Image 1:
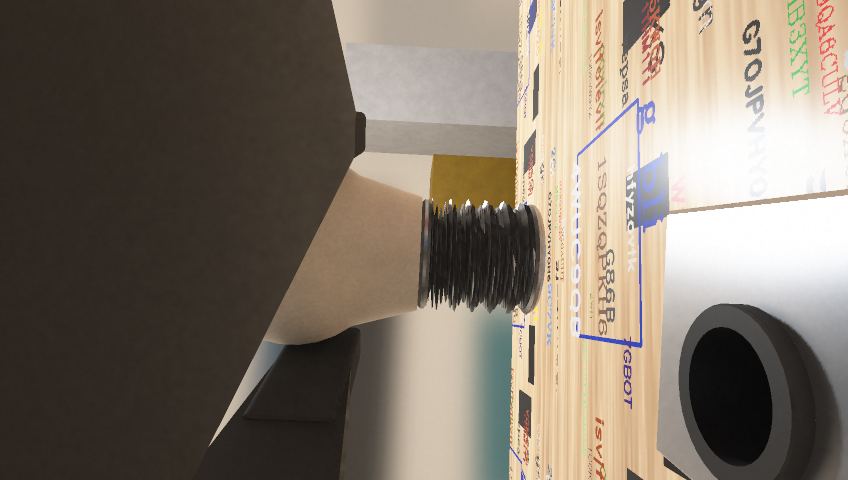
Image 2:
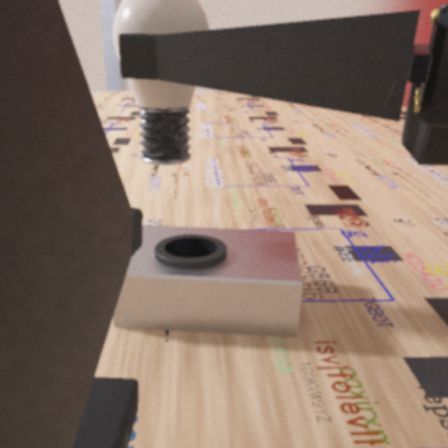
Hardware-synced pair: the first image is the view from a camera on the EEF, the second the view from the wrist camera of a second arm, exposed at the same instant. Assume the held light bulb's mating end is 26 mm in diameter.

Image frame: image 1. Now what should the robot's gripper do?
Shift the held light bulb 0.027 m down in the image and 0.012 m towards the camera. Then slide it straight in.
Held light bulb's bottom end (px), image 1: (532, 258)
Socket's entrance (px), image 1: (725, 394)
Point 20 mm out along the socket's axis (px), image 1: (626, 389)
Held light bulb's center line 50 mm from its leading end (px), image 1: (314, 248)
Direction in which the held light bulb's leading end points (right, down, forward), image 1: [1.00, 0.05, 0.02]
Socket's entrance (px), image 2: (191, 247)
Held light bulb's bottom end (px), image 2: (165, 159)
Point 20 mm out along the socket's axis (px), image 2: (190, 208)
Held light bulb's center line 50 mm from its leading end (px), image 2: (162, 47)
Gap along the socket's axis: 0.036 m
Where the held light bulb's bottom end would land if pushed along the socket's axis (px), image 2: (168, 228)
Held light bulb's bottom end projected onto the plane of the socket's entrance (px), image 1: (688, 266)

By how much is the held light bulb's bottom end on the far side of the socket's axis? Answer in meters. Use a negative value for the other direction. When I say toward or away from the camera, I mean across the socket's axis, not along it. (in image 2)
0.027
